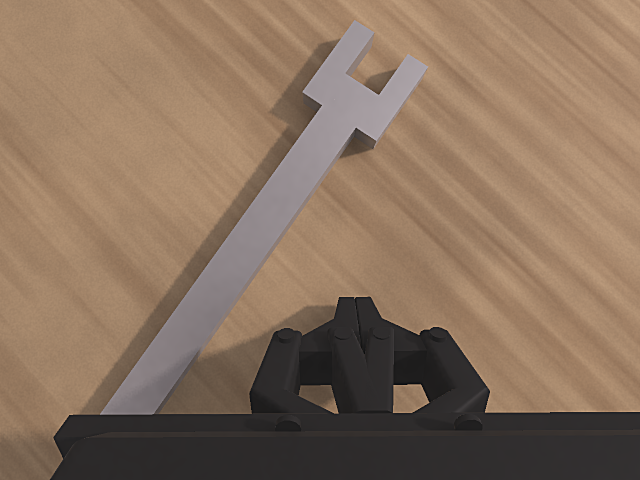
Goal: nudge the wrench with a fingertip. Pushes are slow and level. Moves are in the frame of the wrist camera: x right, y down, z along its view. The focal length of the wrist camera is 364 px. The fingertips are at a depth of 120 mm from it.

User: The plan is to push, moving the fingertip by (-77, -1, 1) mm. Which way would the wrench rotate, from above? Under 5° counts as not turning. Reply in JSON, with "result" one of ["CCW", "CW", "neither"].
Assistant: {"result": "CW"}
